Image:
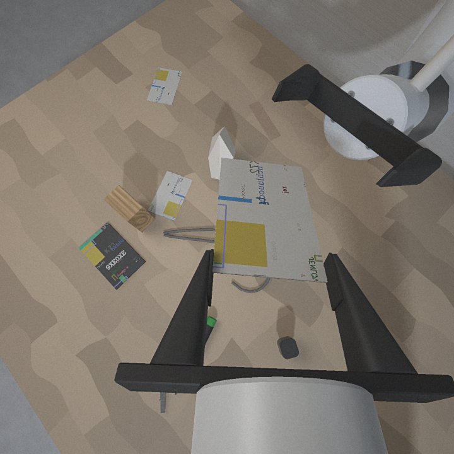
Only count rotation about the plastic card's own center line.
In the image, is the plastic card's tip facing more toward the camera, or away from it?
Away
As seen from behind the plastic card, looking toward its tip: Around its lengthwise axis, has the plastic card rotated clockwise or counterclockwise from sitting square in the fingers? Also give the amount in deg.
Clockwise, 6.5°
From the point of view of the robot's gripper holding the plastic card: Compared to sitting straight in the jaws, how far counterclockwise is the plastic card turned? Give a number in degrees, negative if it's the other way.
-6.5
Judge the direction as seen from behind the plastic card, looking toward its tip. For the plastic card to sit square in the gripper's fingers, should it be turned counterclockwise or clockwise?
Counterclockwise
